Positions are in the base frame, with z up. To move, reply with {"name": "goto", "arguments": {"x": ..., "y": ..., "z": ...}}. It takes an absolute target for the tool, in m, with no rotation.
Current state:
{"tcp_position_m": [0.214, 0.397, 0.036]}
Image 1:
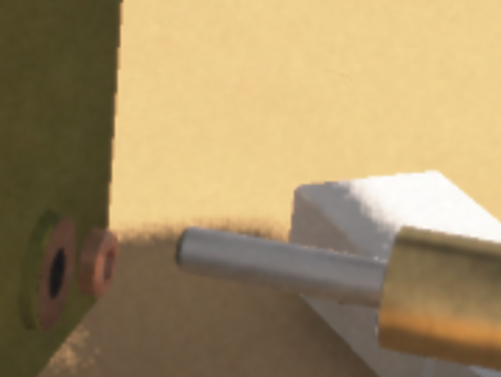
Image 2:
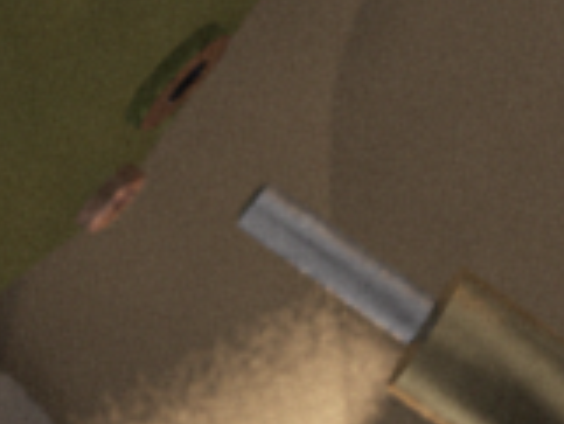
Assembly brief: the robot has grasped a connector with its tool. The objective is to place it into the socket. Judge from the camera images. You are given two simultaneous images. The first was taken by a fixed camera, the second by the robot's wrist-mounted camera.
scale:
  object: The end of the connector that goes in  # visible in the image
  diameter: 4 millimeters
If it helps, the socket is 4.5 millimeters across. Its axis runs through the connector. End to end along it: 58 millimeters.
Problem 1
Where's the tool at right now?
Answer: [0.214, 0.397, 0.036]
